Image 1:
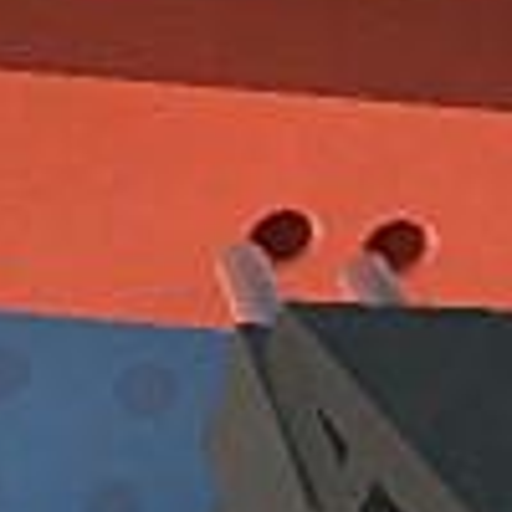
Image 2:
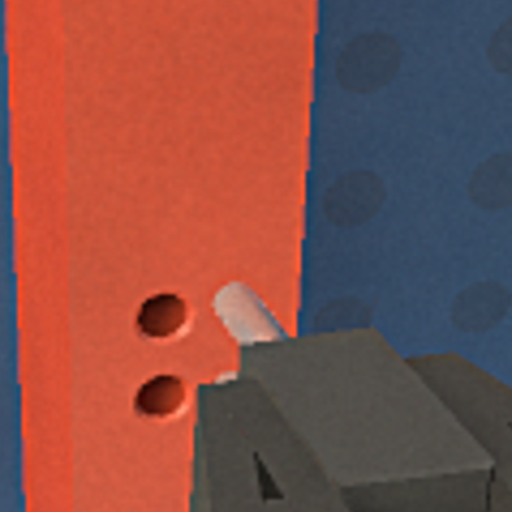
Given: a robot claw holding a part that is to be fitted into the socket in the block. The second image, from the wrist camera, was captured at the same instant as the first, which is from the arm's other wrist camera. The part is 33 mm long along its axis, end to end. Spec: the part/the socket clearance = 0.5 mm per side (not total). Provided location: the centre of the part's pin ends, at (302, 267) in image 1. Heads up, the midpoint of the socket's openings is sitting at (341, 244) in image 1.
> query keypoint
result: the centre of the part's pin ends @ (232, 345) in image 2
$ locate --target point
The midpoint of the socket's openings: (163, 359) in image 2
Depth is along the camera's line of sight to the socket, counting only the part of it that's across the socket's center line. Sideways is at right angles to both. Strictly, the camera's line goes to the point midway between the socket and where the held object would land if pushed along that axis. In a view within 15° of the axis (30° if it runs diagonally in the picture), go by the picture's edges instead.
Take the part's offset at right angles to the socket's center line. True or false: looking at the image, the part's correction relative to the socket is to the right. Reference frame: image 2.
False
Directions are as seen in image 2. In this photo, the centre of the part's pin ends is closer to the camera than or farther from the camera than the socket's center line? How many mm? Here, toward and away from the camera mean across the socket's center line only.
closer, 3.6 mm
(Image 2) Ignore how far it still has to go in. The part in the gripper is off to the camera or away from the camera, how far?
To the camera, 3.6 mm.
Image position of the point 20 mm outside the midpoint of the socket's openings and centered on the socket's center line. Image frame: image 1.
(423, 408)
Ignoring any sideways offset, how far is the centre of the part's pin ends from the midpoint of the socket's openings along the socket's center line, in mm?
8.8 mm
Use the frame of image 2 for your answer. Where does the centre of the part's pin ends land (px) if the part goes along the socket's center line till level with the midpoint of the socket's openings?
(198, 297)
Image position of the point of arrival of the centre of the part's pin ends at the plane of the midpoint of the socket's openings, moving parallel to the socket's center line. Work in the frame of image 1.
(272, 202)
